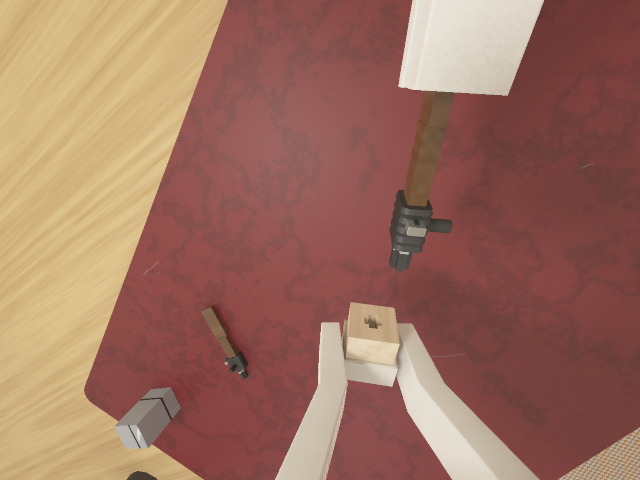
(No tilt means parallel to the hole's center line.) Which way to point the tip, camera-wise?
Toward the camera.
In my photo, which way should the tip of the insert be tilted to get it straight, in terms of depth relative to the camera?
Toward the camera
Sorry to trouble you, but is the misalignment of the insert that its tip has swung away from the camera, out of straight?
Yes
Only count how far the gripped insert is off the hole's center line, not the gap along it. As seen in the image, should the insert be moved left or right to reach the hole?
Left
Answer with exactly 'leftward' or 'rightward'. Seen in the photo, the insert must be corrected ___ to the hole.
leftward
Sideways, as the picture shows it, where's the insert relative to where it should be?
Too far right
